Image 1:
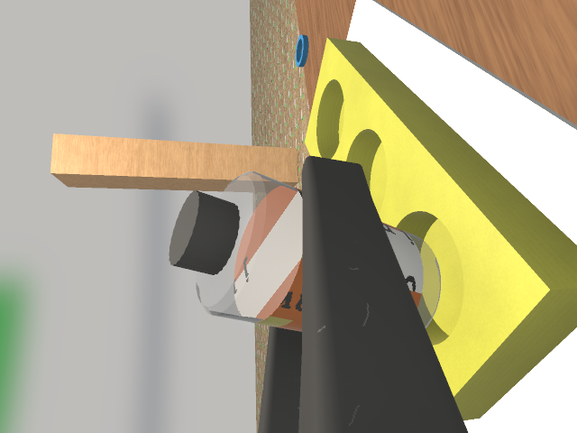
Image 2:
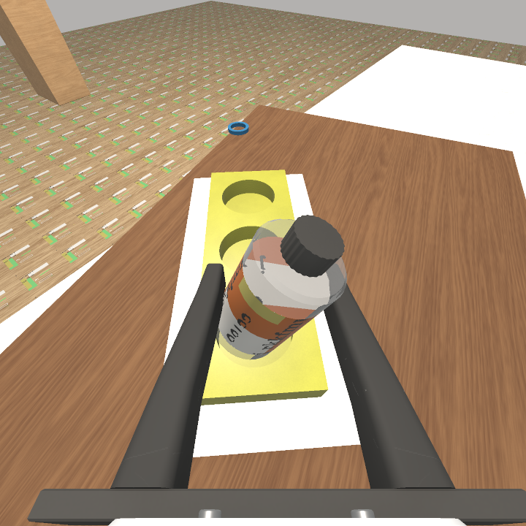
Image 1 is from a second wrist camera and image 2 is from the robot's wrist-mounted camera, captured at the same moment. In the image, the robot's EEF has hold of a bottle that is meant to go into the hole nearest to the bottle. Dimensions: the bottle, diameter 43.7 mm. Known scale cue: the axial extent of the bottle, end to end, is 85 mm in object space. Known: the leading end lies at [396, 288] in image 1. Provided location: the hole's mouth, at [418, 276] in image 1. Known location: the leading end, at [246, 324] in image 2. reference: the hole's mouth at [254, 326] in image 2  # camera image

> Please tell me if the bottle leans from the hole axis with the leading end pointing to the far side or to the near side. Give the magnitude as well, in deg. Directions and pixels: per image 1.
17 degrees to the far side
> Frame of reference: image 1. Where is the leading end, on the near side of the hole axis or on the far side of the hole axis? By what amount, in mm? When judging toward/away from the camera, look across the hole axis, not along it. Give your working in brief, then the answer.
Image 1: leading end at [396, 288], hole at [418, 276]
Image 2: leading end at [246, 324], hole at [254, 326]
Let g be the gap along the axis, d the offset away from image 1's camera, and s the offset downward in image 1
s ≈ 4.3 mm
In image 1 it looks 8.6 mm out along the axis: 0.84 g + 0.54 d - 0.01 s = 8.6
In image 2 it looks -4.6 mm across the axis (right is positive): -0.75 d - 0.66 s = -4.6
Solving: g = 8.8 mm, d = 2.3 mm
Answer: 2.3 mm to the far side
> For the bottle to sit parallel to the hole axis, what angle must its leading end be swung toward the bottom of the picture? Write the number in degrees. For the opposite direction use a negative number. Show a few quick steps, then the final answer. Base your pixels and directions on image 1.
Leading end at [396, 288]
50 mm back along its center line: [287, 257]
If it were straight, that would be at [268, 294]
The difference has a component of 34.9 px toward the top of the picture
At about 3.0 px/mm, that's 34.9 / 3.0 = 11.6 mm
Its back end leans asin(11.6 / 50) = 13° that way, so its leading end points toward the bottom of the picture
Answer: -13
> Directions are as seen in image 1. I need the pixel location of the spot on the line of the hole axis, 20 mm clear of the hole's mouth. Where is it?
[371, 278]
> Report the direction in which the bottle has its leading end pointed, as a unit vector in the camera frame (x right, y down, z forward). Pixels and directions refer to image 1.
[0.83, 0.29, 0.48]
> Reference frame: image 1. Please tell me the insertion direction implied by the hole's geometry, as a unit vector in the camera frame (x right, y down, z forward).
[0.96, 0.01, 0.26]
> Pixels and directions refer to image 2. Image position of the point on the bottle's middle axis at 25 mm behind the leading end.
[261, 306]
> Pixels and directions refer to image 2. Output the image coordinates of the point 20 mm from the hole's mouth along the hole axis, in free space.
[253, 313]
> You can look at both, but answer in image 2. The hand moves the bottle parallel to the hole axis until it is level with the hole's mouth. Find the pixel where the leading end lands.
[247, 329]
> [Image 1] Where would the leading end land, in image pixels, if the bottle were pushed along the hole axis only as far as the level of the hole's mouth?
[416, 288]
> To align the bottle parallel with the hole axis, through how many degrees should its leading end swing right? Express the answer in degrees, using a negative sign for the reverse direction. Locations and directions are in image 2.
22
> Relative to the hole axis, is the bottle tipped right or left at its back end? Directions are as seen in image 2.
Right
